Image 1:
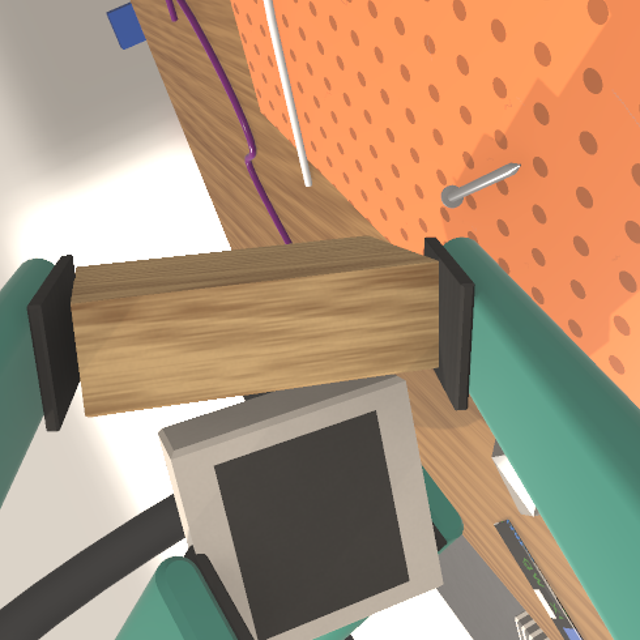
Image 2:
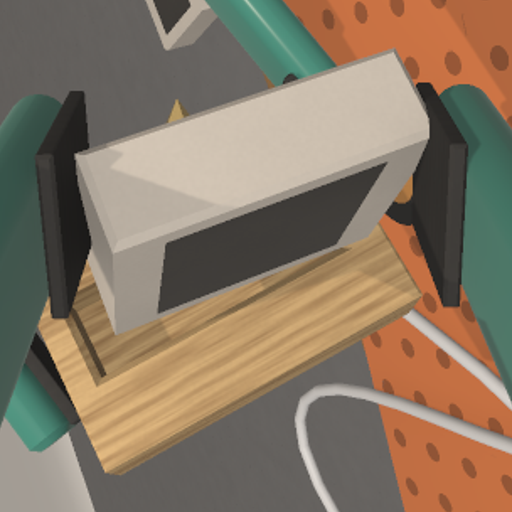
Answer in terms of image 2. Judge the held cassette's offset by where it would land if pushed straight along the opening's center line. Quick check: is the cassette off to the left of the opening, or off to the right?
It's off to the right.
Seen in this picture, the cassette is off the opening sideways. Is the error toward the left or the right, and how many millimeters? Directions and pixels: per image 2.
Toward the right, 5 mm
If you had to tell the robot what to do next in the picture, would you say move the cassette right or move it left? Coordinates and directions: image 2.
I'd say move it left.
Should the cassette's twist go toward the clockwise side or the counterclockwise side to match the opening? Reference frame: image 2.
counterclockwise
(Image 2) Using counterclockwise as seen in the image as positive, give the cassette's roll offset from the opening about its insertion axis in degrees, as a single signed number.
-5
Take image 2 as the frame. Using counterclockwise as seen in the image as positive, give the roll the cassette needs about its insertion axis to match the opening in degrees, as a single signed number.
5
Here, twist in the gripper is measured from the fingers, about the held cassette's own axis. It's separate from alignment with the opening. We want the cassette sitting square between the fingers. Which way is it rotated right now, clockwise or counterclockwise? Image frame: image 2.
Right now it's rotated counterclockwise, by 22°.
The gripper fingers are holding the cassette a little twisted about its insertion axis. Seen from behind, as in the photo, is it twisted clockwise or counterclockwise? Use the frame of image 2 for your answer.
Counterclockwise
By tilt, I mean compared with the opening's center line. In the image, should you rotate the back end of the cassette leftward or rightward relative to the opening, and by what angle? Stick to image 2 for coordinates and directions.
Leftward, 7°
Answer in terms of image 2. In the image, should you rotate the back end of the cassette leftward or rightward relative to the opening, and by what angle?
Leftward, 7°
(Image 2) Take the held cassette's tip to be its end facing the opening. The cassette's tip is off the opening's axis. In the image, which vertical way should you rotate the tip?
Up
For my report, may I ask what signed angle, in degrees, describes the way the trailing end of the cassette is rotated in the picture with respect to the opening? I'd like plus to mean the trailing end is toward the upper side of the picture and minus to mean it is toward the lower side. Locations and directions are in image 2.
+4°
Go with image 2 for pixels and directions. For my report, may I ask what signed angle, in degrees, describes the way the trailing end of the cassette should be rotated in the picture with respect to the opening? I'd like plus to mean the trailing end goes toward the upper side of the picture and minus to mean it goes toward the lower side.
-4°
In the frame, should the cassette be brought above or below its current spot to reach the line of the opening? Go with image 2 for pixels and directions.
Below
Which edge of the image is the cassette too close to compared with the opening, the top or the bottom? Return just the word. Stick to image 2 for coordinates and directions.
top
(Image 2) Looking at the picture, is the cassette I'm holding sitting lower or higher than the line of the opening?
higher
